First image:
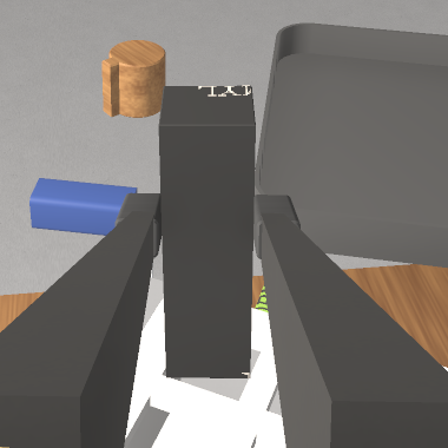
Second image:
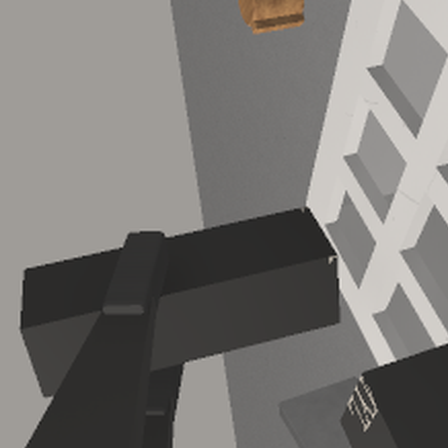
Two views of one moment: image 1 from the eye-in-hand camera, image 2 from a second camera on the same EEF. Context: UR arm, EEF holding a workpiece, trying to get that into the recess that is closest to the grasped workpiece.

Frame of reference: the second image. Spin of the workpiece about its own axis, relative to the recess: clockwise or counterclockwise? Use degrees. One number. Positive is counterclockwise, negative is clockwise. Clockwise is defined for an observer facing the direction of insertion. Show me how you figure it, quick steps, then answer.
Across its leading end, its midline runs from (322, 228) to (325, 295)
Matched to the recess, that would run from (327, 240) to (320, 284)
So it's rolled about 21° counterclockwise
Final answer: 21

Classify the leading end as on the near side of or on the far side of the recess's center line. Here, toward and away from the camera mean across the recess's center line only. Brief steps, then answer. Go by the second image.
The second image: leading end at (324, 263), recess at (348, 233)
The first image: leading end at (208, 350), recess at (214, 358)
Let g be the gap along the axis, d the offset away from the second image's camera, and s the offset downward in the second image
s ≈ 5.4 mm
In the second image it looks 7.4 mm out along the axis: 0.92 g + 0.38 d - 0.01 s = 7.4
In the first image it looks -1.6 mm across the axis (right is positive): -0.68 d - 0.73 s = -1.6
Solving: g = 9.5 mm, d = -3.4 mm
Final answer: near side

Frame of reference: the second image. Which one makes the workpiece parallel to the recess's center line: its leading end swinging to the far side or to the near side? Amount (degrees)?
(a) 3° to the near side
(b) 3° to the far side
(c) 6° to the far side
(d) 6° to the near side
c

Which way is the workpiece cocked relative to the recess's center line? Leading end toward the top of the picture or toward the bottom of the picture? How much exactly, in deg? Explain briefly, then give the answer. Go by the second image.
Leading end at (324, 263)
50 mm back along its center line: (112, 313)
If it were straight, that would be at (114, 323)
The difference has a component of 9.6 px toward the top of the picture
At about 4.62 px/mm, that's 9.6 / 4.62 = 2.1 mm
Its back end leans asin(2.1 / 50) = 2° that way, so its leading end points toward the bottom of the picture
Final answer: down, 2°
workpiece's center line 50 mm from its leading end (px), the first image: (207, 174)
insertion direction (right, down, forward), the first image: [-0.03, 0.86, 0.51]
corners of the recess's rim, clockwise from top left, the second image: (337, 175), (376, 243), (358, 289), (324, 224)
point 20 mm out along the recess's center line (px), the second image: (272, 253)
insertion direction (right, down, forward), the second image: [0.94, -0.21, 0.27]
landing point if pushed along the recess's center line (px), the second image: (360, 252)
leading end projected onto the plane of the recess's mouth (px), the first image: (207, 376)
